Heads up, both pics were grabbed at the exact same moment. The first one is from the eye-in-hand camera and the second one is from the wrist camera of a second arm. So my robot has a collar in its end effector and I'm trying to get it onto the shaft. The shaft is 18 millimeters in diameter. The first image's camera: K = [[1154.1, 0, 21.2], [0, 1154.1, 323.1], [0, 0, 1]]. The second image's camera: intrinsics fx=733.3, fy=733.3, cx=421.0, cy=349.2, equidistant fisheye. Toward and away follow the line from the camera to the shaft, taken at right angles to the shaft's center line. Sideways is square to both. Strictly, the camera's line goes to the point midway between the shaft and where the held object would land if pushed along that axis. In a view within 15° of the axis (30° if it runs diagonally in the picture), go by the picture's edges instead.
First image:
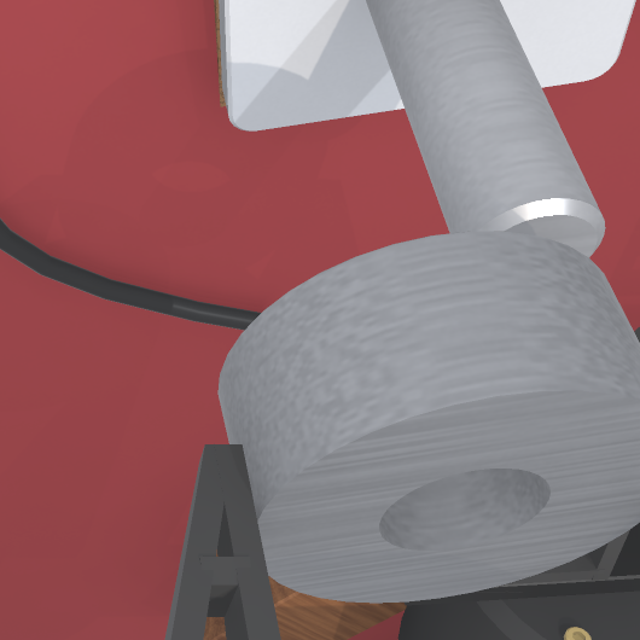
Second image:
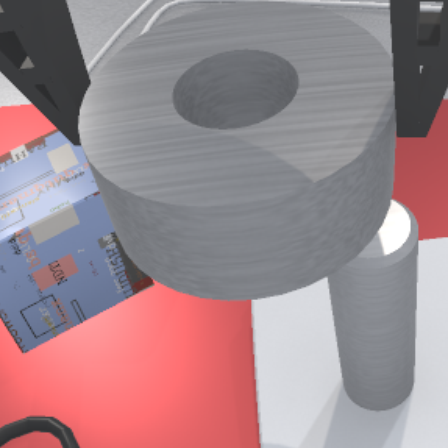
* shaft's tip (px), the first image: [535, 254]
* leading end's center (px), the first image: [409, 360]
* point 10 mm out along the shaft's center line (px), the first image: [561, 314]
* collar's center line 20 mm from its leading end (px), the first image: [460, 502]
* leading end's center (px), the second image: [251, 184]
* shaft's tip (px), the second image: [369, 225]
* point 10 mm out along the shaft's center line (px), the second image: [367, 188]
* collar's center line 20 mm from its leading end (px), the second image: [236, 93]
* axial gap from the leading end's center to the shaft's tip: 14 mm
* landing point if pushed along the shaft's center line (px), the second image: [263, 237]
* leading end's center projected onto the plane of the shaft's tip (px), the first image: [383, 273]

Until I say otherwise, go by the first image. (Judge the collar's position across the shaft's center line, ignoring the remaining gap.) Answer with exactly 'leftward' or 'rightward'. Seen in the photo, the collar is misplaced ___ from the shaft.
leftward

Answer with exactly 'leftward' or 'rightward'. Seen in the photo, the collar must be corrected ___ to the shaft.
rightward
